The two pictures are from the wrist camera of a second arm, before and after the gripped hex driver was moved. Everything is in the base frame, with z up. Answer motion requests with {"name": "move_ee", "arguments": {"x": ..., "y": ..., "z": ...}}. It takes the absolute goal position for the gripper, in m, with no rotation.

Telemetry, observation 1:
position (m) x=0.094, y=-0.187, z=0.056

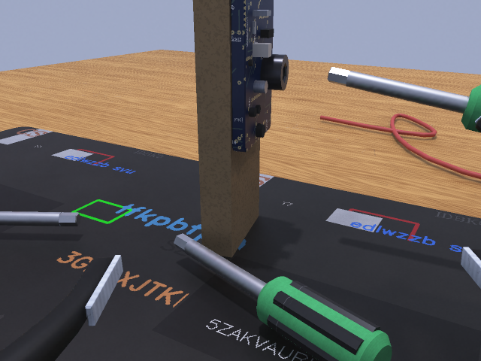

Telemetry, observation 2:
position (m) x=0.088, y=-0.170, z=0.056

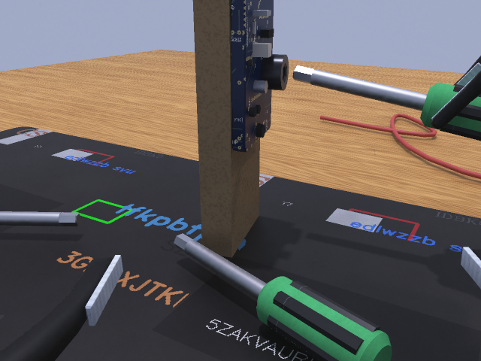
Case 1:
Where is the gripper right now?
x=0.088, y=-0.170, z=0.056
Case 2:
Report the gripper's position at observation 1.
x=0.094, y=-0.187, z=0.056
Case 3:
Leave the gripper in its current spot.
{"name": "move_ee", "arguments": {"x": 0.088, "y": -0.170, "z": 0.056}}
